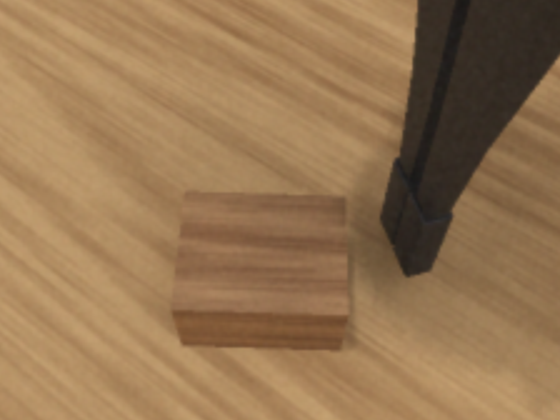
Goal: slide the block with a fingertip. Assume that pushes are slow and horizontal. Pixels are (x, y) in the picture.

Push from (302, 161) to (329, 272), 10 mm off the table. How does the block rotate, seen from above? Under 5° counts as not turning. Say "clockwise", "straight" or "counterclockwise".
clockwise
